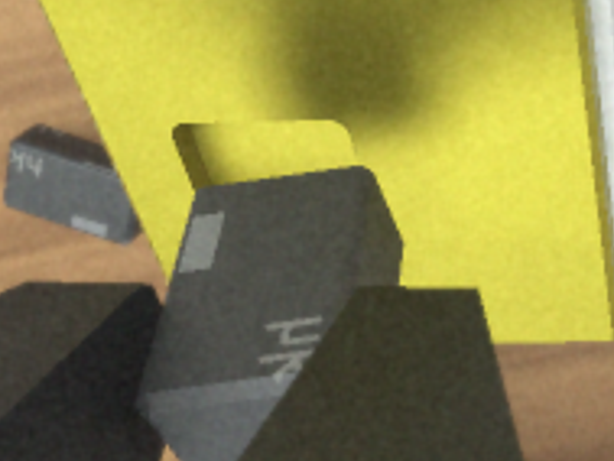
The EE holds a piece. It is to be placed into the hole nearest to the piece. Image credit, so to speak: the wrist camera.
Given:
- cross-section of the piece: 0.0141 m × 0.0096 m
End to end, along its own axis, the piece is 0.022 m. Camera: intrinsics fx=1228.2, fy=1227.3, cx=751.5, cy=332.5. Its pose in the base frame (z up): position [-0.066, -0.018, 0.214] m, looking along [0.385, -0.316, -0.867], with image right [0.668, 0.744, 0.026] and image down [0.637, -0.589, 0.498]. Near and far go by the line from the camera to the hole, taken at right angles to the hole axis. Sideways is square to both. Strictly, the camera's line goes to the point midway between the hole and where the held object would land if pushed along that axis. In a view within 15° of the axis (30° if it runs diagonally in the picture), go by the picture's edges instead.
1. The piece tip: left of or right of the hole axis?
right
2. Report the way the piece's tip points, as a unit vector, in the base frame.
[-0.29, 0.15, -0.94]
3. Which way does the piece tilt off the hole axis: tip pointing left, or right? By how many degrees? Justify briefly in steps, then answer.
Tip at (303, 213)
20 mm back along its center line: (266, 408)
If it were straight, that would be at (236, 396)
The difference has a component of 31.6 px right
At about 15.34 px/mm, that's 31.6 / 15.34 = 2.1 mm
Its rear end leans asin(2.1 / 20) = 6° that way, so its tip points left
Answer: left, 6°
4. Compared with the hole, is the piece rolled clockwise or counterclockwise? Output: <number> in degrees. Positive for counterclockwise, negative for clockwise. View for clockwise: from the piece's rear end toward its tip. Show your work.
Across its tip, its midline runs from (229, 223) to (378, 202)
Matched to the hole, that would run from (226, 218) to (380, 207)
So it's rolled about 5° counterclockwise
Answer: 5
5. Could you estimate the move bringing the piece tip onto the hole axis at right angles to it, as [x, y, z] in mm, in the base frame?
[-2.0, -4.9, -0.5]
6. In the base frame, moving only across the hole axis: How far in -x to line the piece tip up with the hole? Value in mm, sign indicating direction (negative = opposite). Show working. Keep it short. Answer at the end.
Move right ≈ -3.4 mm, along [0.93, 0.33, -0.13]
Move away from the camera ≈ 4.0 mm, along [0.30, -0.93, -0.22]
x: -3.4 × 0.93 + 4.0 × 0.3 = -2.0 mm
Answer: 2.0
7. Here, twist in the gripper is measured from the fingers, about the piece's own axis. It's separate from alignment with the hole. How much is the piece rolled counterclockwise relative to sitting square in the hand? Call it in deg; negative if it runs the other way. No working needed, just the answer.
5
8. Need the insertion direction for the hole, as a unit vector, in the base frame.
[-0.19, 0.17, -0.97]
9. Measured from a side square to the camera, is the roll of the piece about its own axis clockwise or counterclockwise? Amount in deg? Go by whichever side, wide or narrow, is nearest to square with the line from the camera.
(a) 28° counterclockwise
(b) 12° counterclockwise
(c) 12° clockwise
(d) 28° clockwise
a
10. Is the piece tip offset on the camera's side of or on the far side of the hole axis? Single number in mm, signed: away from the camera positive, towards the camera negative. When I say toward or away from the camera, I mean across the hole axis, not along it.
-4.0
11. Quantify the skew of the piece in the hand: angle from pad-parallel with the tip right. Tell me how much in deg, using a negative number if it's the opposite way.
-8
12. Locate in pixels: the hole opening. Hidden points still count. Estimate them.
(273, 171)
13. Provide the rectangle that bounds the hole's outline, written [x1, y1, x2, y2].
[166, 119, 372, 219]
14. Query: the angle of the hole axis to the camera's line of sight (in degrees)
41°
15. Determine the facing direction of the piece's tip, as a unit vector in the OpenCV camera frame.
[-0.11, -0.75, 0.66]
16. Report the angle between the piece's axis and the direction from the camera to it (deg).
44°
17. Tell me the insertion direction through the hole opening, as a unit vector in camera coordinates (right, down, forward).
[-0.03, -0.70, 0.71]
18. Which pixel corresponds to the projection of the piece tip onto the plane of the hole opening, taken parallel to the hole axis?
(325, 153)
